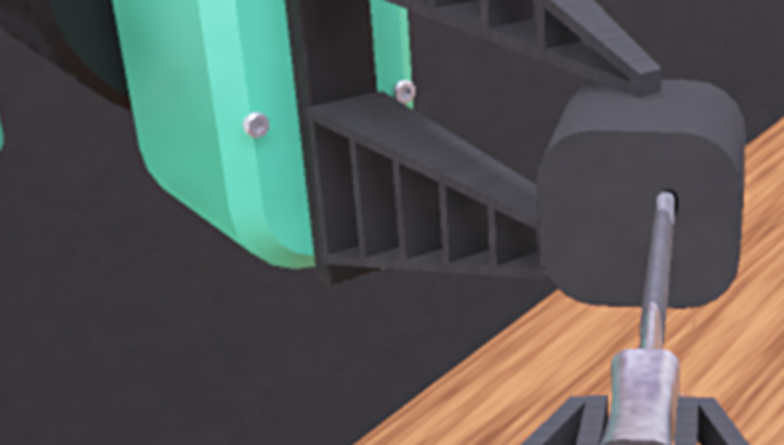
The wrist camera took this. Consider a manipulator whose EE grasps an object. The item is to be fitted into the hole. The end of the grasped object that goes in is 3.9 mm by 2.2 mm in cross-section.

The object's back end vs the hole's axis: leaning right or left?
right
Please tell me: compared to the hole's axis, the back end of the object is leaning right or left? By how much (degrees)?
2.0° right
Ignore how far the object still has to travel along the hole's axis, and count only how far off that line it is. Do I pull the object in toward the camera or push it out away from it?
Push it out away from the camera, 3 mm.
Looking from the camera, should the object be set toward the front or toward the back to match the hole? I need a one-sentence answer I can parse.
It should be set toward the back.
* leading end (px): (665, 205)
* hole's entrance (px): (668, 203)
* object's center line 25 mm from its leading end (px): (657, 284)
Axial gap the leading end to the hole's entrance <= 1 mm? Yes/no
no
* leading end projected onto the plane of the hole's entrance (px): (669, 184)
